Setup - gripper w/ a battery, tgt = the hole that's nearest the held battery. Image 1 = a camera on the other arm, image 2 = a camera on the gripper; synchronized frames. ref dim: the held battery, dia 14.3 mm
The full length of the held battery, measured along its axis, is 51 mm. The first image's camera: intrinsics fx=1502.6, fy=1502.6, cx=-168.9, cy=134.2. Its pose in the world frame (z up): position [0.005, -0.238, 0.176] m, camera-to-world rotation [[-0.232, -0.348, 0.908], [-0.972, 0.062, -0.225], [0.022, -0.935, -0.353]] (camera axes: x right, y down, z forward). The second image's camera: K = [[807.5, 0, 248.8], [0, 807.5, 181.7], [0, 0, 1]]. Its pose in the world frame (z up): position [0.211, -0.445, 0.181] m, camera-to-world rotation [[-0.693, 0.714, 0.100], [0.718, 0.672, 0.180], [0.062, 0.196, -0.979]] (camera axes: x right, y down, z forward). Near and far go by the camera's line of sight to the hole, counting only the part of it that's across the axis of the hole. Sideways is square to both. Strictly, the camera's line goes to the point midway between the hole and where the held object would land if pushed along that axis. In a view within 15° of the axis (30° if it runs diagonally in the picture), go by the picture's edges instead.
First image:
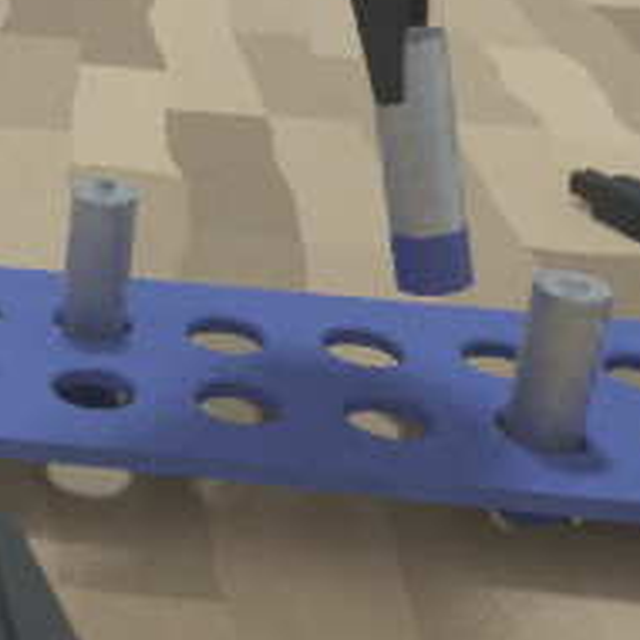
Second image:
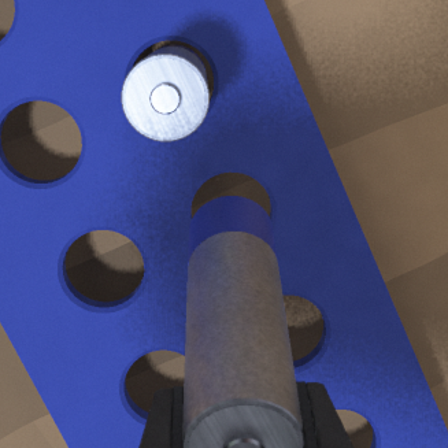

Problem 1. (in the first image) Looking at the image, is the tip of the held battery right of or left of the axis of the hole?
Right

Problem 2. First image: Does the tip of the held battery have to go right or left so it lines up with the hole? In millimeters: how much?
4.1 mm left

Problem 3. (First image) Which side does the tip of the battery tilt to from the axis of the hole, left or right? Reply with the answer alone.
Right

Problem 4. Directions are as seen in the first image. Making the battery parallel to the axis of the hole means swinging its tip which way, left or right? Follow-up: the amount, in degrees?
15° left

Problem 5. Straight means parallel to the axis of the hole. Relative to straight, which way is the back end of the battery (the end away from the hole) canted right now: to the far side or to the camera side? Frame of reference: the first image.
Far side

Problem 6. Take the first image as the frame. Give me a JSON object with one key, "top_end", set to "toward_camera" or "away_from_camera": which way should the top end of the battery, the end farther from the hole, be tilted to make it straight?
{"top_end": "toward_camera"}
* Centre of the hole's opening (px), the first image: [389, 414]
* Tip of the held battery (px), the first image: [434, 284]
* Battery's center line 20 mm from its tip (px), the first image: [423, 186]
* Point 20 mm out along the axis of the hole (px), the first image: [404, 326]
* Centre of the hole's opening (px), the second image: [231, 213]
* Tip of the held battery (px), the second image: [230, 231]
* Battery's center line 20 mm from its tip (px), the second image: [234, 299]
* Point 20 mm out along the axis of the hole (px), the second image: [236, 238]
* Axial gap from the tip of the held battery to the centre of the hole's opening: 29.7 mm
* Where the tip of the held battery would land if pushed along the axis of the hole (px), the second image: [225, 194]
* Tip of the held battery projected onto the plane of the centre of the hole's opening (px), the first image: [410, 417]

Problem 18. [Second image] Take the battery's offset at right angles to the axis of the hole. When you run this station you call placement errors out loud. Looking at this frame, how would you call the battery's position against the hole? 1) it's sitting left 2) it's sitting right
1

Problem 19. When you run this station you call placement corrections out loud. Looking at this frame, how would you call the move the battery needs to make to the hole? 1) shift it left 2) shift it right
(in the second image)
2
